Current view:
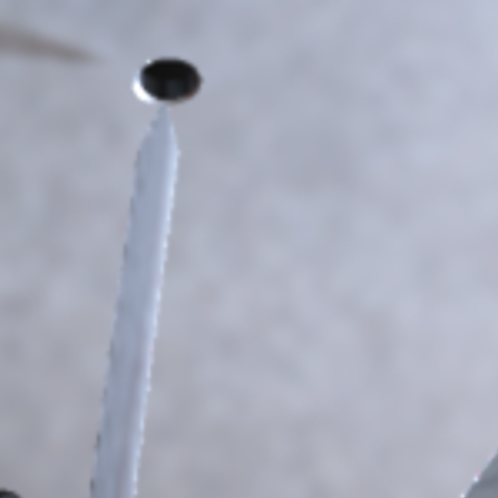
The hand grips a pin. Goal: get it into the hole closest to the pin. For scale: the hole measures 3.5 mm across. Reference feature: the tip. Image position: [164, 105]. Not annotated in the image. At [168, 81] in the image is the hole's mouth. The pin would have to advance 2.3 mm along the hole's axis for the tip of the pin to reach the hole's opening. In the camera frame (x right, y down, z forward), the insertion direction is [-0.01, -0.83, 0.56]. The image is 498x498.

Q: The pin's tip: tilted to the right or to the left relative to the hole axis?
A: Right
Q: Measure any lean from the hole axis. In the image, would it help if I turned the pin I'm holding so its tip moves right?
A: No
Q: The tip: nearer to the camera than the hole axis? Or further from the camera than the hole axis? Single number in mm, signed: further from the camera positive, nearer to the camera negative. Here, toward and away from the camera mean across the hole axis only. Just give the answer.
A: -0.5
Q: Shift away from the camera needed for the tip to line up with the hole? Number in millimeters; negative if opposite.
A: +0.5
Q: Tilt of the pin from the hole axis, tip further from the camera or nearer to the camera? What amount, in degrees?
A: Nearer, 2 degrees
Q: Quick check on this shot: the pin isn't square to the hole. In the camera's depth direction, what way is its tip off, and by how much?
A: Toward the camera, 2°
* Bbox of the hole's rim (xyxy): [138, 60, 198, 102]
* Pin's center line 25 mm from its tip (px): [114, 476]
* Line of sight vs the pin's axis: 49 degrees
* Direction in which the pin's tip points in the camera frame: [0.12, -0.84, 0.53]
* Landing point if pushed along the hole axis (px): [163, 75]
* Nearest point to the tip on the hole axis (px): [169, 111]
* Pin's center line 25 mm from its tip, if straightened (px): [179, 470]
